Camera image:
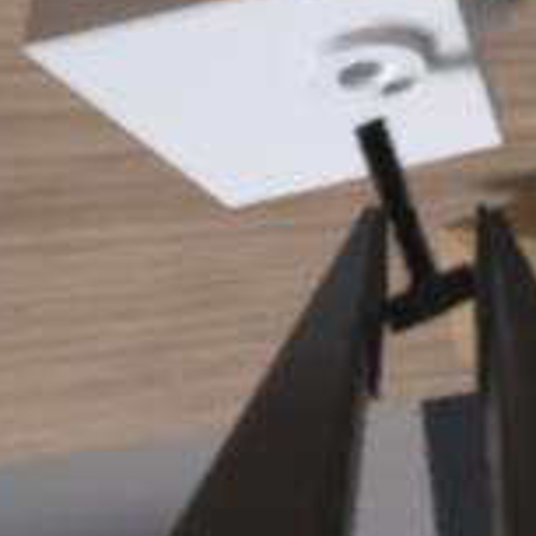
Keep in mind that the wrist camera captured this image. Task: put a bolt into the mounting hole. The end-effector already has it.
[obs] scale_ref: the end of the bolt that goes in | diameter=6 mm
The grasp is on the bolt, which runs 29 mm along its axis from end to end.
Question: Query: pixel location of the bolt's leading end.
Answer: (368, 123)
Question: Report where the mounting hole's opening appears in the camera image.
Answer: (366, 75)
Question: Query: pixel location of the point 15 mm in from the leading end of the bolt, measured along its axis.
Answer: (402, 216)
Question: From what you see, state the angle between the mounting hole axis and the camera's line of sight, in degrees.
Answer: 63
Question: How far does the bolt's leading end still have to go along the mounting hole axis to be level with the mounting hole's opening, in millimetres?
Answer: 4.9 mm
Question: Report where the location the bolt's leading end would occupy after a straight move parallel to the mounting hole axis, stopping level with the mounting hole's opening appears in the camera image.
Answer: (366, 95)
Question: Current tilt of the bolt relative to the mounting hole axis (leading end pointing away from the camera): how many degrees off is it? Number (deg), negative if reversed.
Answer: -15
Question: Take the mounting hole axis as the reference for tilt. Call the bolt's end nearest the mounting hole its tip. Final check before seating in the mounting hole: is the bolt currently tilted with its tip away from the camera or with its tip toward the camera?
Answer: It is tilted with its tip 15° toward the camera.
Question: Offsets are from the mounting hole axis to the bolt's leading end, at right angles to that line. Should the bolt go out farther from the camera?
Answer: No
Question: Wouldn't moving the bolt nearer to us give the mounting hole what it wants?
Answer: Yes
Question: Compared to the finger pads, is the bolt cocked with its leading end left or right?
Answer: left
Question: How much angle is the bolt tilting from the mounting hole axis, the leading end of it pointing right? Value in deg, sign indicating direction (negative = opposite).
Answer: -14
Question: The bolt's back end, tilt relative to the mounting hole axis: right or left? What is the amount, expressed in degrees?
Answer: 14° right
